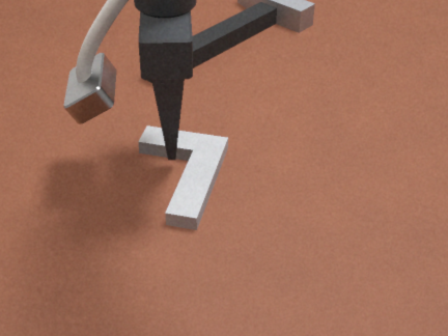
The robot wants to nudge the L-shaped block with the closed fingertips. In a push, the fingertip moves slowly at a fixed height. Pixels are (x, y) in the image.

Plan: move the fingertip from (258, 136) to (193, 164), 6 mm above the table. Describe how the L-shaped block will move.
It slides, and turns counterclockwise by about 15° (seen from above).
